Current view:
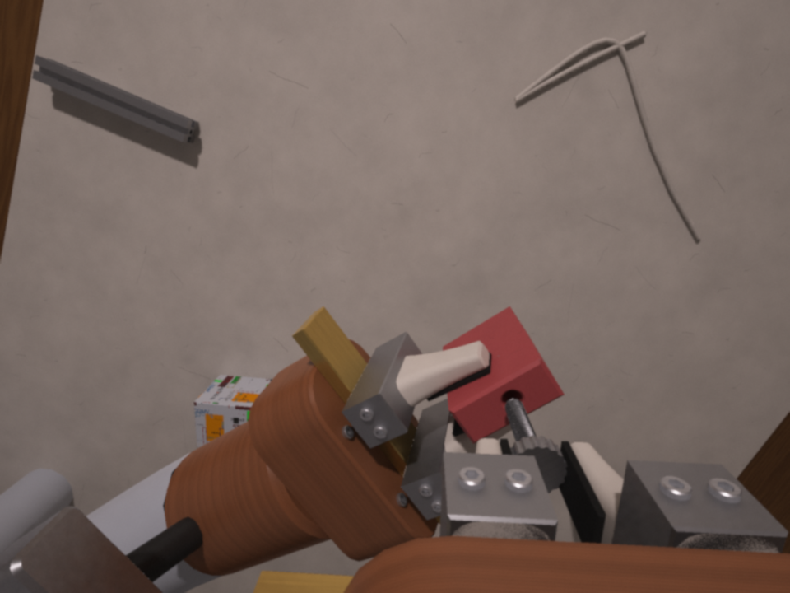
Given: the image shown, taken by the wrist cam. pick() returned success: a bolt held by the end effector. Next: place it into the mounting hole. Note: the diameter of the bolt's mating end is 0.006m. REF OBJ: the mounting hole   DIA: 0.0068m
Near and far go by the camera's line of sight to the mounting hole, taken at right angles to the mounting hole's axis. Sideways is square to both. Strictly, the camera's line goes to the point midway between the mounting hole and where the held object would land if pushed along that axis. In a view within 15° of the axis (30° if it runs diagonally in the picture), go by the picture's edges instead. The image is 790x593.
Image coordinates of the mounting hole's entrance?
(512, 400)
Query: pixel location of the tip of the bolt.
(513, 406)
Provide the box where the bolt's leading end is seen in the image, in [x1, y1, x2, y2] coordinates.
[504, 398, 522, 414]
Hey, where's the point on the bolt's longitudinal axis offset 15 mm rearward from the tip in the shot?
(523, 433)
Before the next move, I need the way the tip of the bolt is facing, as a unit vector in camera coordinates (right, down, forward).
[0.05, -0.28, 0.96]
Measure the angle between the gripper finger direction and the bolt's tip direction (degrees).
0.4°
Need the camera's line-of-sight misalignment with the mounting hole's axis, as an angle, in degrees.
30.7°
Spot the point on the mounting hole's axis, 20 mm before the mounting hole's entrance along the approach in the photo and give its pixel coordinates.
(525, 435)
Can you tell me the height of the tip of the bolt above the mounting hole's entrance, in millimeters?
3.9 mm
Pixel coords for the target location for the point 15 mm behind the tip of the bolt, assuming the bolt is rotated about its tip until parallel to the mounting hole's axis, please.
(523, 433)
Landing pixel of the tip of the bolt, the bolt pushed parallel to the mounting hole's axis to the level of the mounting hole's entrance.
(511, 400)
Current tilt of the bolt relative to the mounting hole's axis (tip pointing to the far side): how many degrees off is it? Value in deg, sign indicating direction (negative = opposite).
0.0
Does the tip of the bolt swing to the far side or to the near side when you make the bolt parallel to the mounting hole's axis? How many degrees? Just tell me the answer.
0.0°
